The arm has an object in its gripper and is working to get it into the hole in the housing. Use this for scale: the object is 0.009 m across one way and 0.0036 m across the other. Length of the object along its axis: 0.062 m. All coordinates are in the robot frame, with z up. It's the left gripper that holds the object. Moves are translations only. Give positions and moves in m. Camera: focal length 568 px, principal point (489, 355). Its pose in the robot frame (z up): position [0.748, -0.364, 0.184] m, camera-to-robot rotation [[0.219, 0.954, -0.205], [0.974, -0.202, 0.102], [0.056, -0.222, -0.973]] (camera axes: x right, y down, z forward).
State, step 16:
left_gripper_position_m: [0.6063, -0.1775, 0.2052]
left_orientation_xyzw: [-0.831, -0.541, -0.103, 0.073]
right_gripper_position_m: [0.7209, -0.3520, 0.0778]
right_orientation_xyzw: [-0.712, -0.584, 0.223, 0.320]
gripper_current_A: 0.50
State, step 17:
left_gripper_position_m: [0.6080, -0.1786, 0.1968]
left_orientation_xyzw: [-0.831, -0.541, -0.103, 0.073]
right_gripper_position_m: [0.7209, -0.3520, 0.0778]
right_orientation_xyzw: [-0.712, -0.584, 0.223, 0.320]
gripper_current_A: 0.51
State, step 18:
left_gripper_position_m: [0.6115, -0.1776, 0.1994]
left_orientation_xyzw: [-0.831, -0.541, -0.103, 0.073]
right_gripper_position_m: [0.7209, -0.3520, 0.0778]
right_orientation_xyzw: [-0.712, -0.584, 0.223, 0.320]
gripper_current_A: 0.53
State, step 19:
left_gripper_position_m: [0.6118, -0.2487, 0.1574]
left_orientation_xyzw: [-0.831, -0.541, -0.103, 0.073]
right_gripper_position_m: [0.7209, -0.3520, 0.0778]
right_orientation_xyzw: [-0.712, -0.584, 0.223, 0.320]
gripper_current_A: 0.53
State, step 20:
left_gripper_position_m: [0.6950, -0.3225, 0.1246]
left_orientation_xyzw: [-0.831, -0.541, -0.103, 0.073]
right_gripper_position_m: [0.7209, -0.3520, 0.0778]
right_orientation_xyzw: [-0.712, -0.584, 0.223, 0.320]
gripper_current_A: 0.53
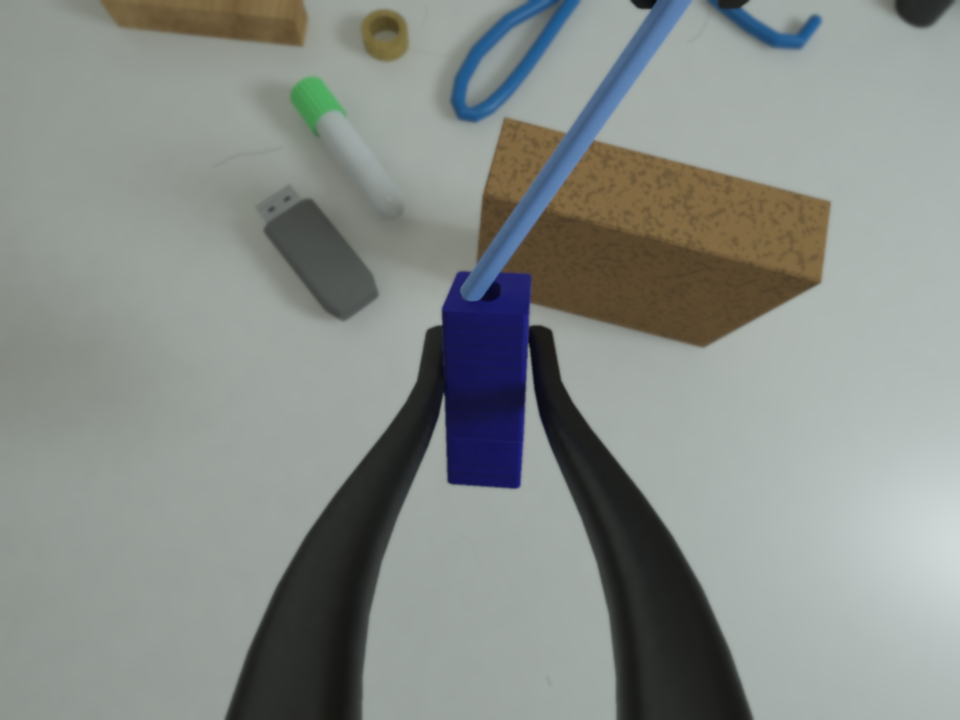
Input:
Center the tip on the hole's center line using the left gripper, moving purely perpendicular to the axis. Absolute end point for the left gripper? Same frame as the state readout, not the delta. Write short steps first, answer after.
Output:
Now at [0.6950, -0.3225, 0.1246]
Move by [-0.0024, 0.0038, -0.0036]
x: 0.6950 - 0.0024 = 0.6926
y: -0.3225 + 0.0038 = -0.3187
z: 0.1246 - 0.0036 = 0.1210
Final answer: [0.6926, -0.3187, 0.1210]
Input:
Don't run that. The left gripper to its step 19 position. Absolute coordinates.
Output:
[0.6118, -0.2487, 0.1574]
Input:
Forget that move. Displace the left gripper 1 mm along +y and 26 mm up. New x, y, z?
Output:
[0.6950, -0.3215, 0.1506]
